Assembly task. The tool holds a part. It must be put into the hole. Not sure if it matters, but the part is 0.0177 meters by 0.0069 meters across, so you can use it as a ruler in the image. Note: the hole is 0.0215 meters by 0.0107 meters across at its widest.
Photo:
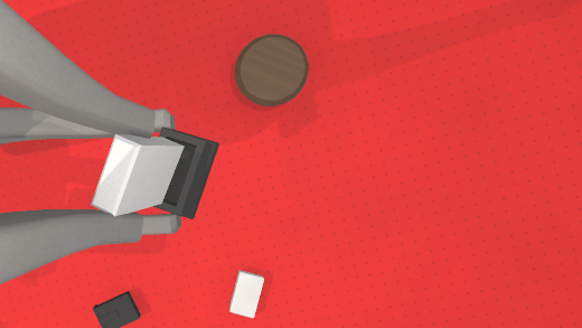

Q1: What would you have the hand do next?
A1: Swing the part's tail end 9.2 degrees right and 4.8 degrees up in the image, pivoting on its tip. Twist it 5.0 degrees counterclockwise, as seen from its tail end. Shift the part 2 mm left. Then slide it straight in.
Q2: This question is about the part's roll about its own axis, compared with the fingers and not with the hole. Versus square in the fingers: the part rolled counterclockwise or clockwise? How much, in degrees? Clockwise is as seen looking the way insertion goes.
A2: 17.7 degrees clockwise
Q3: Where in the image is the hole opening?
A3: [171, 171]
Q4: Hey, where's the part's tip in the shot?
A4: [163, 170]
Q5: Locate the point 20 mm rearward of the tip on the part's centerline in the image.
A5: [134, 173]
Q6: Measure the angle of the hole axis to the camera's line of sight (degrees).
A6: 11.2
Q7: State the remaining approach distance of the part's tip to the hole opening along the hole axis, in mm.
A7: Unclear when looking along the axis: about 16 to 32 mm. A side view would help.
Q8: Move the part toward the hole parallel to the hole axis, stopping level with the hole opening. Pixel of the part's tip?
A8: [177, 173]
